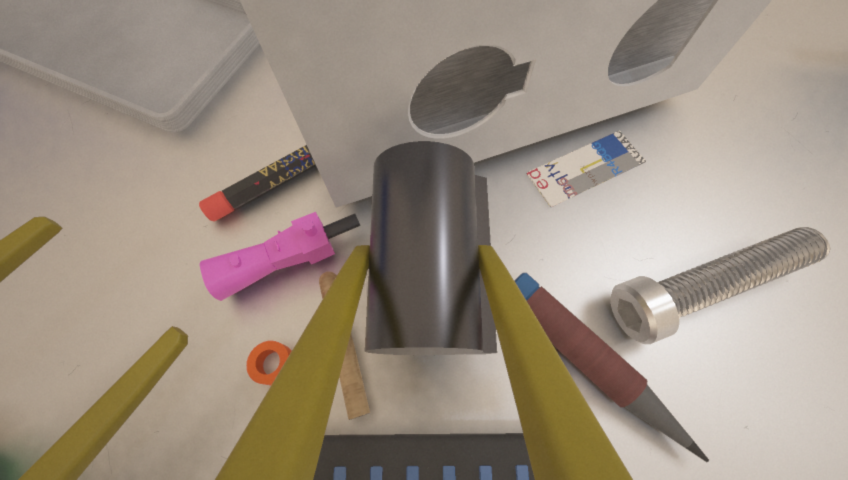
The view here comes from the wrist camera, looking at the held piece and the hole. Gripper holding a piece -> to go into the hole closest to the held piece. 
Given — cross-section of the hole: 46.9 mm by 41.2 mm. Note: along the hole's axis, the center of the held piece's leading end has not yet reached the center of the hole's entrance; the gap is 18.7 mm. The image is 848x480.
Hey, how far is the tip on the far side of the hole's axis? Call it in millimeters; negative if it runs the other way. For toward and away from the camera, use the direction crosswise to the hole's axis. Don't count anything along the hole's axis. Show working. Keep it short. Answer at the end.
Tip at (423, 169), hole at (463, 97)
Gap along the axis ≈ 18.7 mm
Pushed straight in, it lands at (406, 130)
Its miss has a component of 1.9 px away from the camera
Scale that way ≈ 1.7 px/mm
Offset = 1.9 / 1.7 = 1.1 mm
=> 1.1

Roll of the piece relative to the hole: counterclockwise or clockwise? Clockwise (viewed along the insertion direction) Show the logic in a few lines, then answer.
Across its tip, its midline runs from (368, 156) to (473, 181)
Matched to the hole, that would run from (365, 169) to (482, 169)
So it's rolled about 25° clockwise
=> Clockwise

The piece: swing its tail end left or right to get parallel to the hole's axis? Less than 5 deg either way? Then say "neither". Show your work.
Tip at (423, 169)
50 mm back along its center line: (423, 308)
If it were straight, that would be at (480, 296)
The difference has a component of 55.5 px left
At about 3.13 px/mm, that's 55.5 / 3.13 = 17.7 mm
Its tail end leans asin(17.7 / 50) = 21° that way, so its tip points right
=> Right
